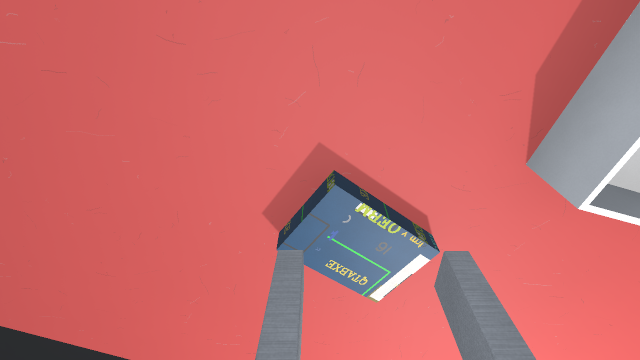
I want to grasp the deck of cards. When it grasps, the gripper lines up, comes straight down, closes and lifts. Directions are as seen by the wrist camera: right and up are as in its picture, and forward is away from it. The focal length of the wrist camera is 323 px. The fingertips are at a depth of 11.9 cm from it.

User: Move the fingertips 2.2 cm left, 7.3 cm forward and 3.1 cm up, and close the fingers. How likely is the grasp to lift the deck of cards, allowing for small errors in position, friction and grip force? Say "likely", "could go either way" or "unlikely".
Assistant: unlikely

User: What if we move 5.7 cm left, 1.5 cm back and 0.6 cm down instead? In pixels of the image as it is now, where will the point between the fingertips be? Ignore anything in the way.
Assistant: [202, 302]

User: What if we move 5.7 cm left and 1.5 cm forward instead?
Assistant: [229, 259]
